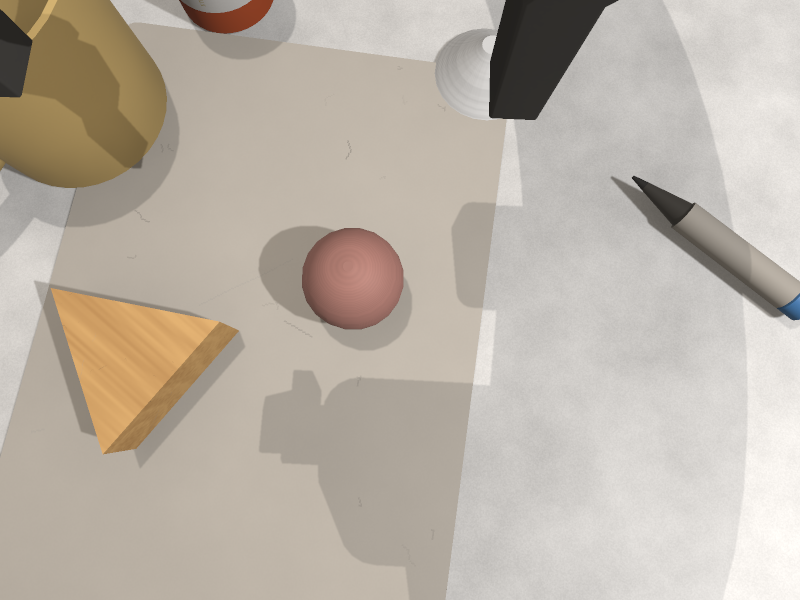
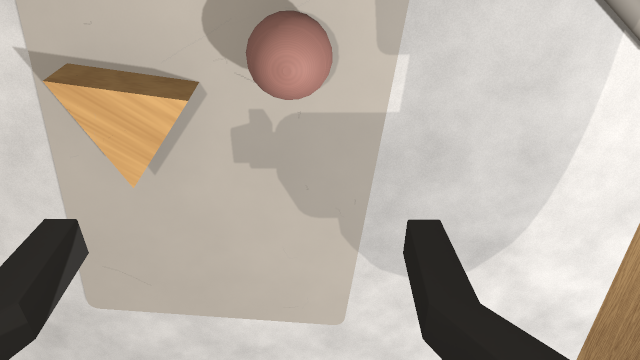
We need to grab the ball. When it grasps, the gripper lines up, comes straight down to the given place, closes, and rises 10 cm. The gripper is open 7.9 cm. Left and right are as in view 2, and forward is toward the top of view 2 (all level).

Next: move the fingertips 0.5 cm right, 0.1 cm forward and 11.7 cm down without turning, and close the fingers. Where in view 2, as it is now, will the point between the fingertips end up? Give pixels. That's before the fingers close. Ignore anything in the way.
(290, 69)

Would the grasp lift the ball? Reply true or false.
false

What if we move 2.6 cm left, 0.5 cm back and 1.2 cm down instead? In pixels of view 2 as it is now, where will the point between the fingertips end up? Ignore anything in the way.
(155, 224)

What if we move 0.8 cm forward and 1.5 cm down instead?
(250, 175)

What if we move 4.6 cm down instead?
(263, 146)

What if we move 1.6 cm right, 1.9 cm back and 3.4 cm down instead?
(313, 213)

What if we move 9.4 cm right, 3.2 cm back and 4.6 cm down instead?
(525, 223)

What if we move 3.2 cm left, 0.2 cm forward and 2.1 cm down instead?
(141, 183)

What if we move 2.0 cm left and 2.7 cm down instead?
(187, 178)

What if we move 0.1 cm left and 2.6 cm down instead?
(252, 179)
